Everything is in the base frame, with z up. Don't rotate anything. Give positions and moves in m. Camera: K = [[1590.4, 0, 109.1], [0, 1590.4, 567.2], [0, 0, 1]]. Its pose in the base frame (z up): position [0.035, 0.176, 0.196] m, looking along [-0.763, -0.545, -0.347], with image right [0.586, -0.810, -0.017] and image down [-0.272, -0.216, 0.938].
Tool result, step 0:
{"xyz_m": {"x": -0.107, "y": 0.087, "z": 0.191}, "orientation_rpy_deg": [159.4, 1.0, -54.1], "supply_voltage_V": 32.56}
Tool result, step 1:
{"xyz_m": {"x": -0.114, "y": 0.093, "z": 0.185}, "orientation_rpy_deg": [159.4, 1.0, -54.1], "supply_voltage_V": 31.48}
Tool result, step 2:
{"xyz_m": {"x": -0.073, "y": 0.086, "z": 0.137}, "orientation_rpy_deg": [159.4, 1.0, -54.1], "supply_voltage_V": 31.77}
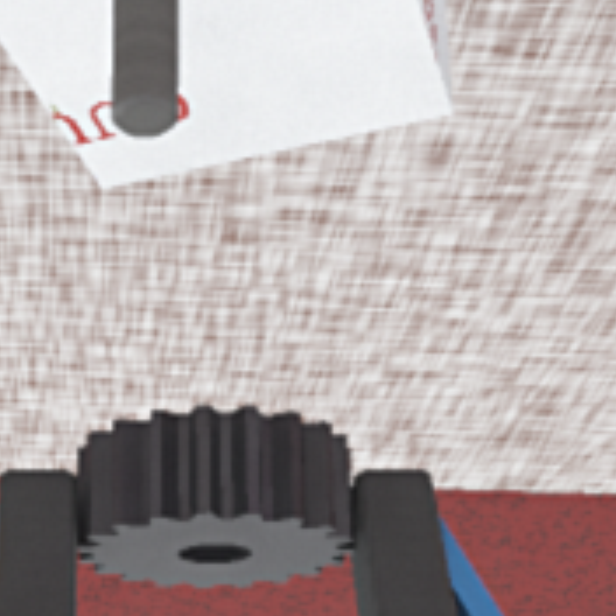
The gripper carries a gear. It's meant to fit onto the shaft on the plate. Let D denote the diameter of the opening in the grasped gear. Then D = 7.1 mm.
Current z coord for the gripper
0.137 m
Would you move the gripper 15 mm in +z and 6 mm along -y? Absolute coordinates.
{"x": -0.073, "y": 0.080, "z": 0.152}
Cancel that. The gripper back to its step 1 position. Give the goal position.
{"x": -0.114, "y": 0.093, "z": 0.185}
